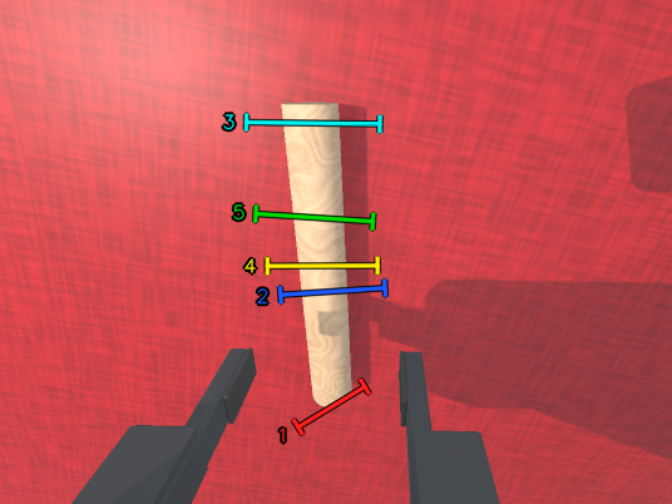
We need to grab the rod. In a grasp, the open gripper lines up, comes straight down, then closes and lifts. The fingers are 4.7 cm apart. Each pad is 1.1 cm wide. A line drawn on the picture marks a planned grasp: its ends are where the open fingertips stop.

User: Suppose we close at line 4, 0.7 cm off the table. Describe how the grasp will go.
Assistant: It's held firmly, and lifts cleanly.
